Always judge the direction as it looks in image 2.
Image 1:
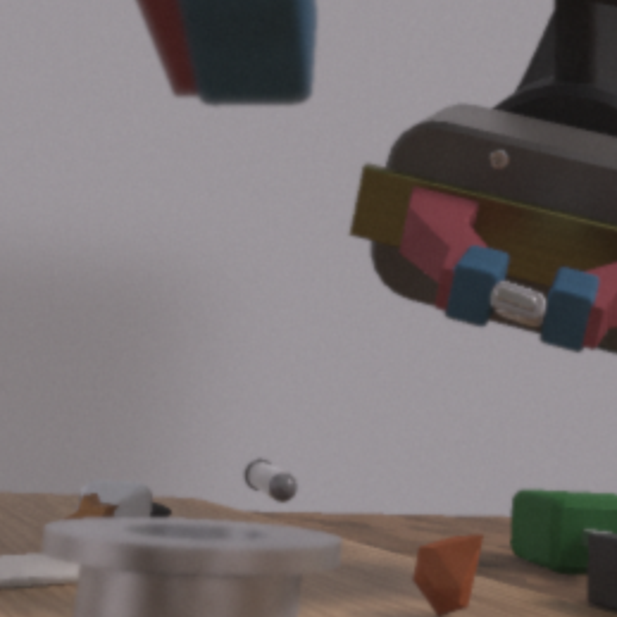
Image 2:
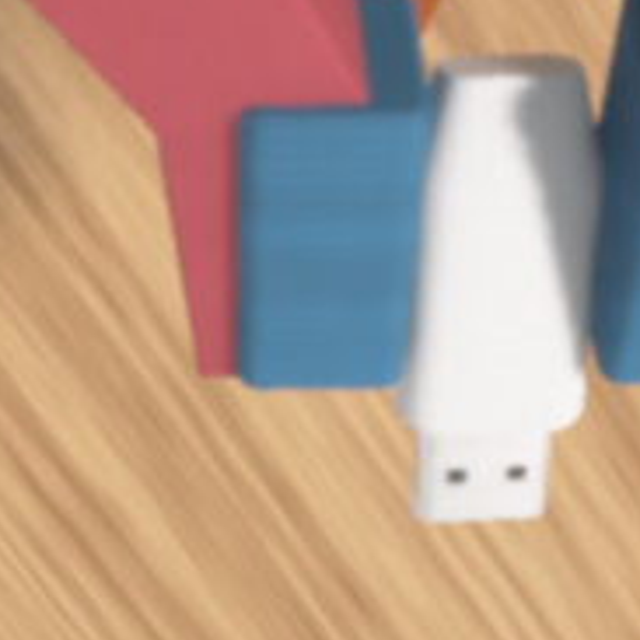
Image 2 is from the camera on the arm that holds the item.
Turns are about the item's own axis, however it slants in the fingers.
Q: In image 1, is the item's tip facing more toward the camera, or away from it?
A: toward

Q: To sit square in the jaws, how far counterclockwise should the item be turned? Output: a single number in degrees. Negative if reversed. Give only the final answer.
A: -5
